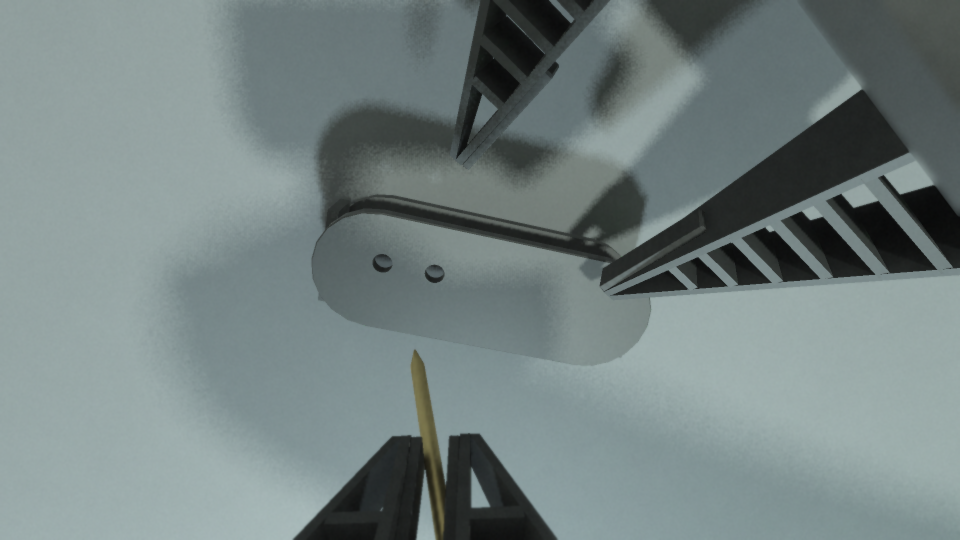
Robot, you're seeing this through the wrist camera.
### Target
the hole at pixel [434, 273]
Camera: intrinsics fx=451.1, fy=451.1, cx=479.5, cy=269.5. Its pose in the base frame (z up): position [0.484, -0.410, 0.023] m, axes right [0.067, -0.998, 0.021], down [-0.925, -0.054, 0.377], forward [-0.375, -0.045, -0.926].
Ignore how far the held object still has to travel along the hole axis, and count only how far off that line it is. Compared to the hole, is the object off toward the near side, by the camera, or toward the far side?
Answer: Toward the far side, 7 mm.

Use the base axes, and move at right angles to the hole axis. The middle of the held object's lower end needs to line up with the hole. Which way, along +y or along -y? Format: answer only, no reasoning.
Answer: -y

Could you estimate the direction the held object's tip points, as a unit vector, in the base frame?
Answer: [0.26, 0.23, -0.94]

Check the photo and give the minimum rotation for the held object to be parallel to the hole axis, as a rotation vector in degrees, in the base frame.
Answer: [-13, 15, 0]

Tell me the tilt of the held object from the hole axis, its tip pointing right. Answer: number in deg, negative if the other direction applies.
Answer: -15

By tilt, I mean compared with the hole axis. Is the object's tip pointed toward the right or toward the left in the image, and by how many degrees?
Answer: Toward the left, 15°

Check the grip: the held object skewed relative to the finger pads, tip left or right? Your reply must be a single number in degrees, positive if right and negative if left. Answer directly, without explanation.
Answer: -12

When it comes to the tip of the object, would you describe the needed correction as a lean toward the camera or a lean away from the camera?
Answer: Away

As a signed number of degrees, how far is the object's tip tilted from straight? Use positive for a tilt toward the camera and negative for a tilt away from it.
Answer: +14°

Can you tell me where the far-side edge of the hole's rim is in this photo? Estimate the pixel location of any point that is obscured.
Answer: [432, 282]

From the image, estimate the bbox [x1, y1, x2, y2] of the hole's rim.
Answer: [424, 264, 444, 282]

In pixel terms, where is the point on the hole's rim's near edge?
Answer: [436, 264]

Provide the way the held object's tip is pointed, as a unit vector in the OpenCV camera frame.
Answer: [-0.23, -0.61, 0.76]

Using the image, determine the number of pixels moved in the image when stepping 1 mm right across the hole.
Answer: 3.6

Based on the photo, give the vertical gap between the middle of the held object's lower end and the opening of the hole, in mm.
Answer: 29 mm

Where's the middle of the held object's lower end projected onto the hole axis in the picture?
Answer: [425, 323]

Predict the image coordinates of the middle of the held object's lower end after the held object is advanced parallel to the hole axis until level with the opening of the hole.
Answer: [426, 295]
